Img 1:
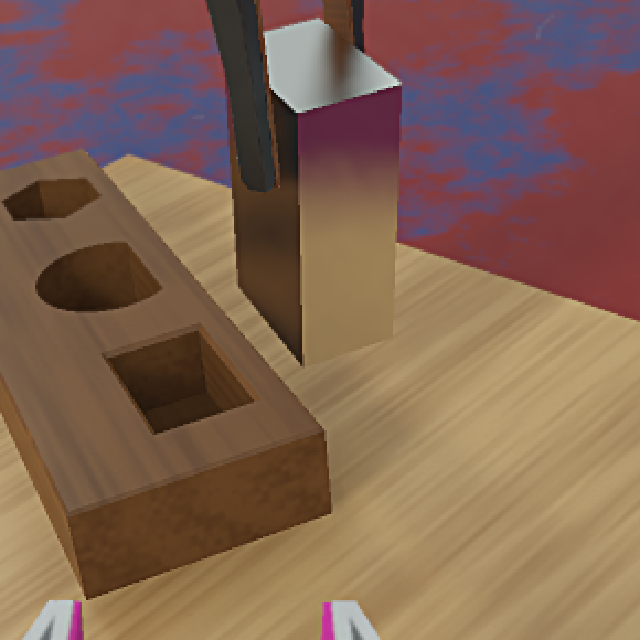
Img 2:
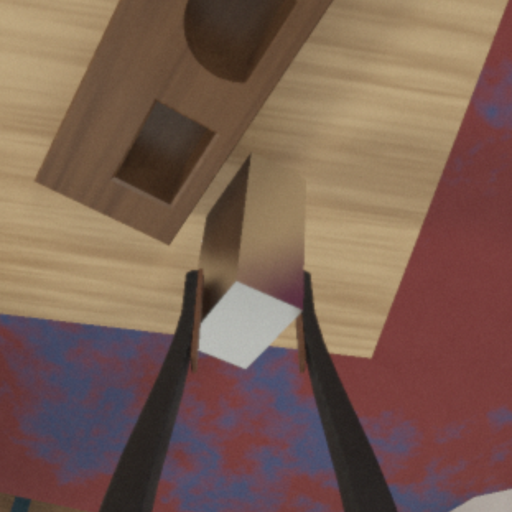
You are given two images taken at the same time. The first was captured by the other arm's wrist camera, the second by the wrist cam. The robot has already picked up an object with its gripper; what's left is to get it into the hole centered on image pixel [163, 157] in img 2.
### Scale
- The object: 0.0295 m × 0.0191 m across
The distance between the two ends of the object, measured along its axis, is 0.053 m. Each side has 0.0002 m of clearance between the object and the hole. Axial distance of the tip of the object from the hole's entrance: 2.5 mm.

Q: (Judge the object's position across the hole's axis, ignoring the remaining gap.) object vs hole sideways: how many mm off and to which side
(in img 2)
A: 29.2 mm, right

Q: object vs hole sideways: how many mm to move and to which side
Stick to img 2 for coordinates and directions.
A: 29.2 mm, left

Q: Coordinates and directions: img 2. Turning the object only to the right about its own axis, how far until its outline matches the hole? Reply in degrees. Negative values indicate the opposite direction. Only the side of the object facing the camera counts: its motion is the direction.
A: 1.6

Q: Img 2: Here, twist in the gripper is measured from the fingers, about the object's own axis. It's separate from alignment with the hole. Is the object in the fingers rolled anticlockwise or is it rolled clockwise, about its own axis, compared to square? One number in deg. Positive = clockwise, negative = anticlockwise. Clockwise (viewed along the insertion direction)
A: 29.3

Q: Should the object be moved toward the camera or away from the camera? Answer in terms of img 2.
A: toward the camera

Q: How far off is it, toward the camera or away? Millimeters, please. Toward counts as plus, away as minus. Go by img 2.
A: -9.0 mm

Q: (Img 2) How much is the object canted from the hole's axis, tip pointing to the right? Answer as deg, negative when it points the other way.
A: 2.4

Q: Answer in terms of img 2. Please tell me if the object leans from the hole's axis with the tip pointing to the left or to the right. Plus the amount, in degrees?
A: right, 2.4°

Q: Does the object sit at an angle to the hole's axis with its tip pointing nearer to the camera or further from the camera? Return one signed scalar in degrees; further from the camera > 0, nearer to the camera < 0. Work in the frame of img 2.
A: -6.8

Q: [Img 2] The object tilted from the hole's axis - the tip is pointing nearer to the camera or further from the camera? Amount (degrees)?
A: nearer, 6.8°
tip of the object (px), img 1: (312, 311)
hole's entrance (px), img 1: (177, 375)
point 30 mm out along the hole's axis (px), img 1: (155, 235)
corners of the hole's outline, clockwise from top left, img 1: (106, 354), (197, 326), (255, 398), (156, 431)
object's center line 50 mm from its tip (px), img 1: (309, 78)
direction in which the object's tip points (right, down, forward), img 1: [0.07, 0.75, 0.65]
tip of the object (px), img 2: (254, 198)
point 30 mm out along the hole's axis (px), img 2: (151, 213)
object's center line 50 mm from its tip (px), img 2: (242, 319)
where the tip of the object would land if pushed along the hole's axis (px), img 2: (254, 193)
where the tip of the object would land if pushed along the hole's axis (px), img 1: (313, 322)
